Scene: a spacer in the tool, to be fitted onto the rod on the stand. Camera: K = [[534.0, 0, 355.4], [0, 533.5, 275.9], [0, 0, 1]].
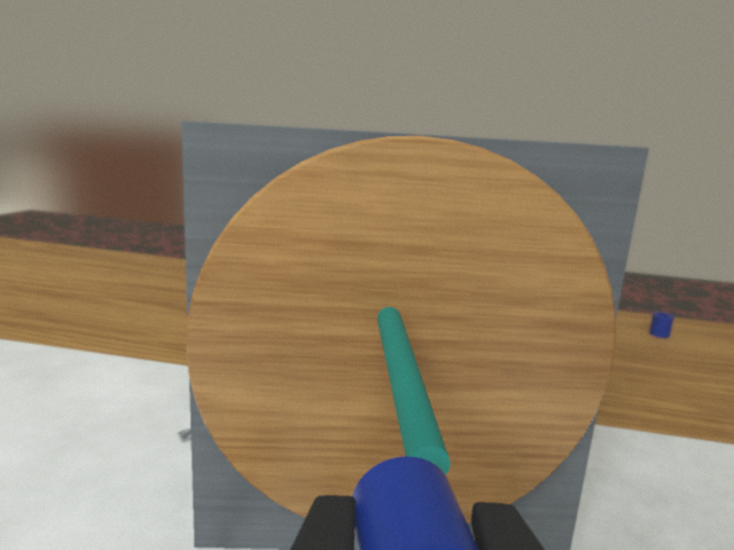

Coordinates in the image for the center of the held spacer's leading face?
(401, 498)
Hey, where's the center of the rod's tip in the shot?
(428, 464)
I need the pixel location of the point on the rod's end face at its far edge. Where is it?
(432, 482)
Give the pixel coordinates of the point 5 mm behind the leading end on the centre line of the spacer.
(409, 525)
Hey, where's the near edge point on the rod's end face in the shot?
(424, 446)
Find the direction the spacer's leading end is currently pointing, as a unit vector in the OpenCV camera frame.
[-0.12, -0.29, 0.95]
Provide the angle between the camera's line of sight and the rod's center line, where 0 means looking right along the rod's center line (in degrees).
36 deg
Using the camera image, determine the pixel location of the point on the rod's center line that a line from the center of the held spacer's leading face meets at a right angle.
(441, 511)
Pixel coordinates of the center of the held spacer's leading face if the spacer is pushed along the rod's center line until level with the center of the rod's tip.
(393, 453)
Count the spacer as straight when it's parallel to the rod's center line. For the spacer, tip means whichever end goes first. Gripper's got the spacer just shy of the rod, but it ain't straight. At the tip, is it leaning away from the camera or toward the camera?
Toward
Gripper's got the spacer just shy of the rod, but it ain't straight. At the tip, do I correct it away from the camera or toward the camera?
Away
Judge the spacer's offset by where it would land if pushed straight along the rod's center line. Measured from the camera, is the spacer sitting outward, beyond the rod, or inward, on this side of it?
Inward
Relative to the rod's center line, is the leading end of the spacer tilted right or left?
left
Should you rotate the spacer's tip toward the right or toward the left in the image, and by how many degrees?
Toward the right, 5°
